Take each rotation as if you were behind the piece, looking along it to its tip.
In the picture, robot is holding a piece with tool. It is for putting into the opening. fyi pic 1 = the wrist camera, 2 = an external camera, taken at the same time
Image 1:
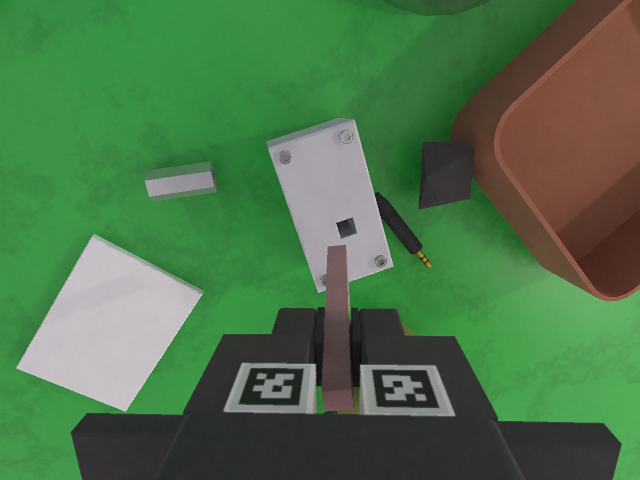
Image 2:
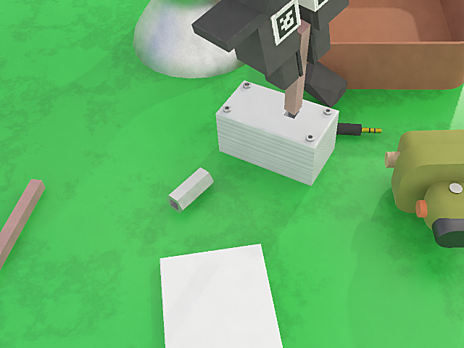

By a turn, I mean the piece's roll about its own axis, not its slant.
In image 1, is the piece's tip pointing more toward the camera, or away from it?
away
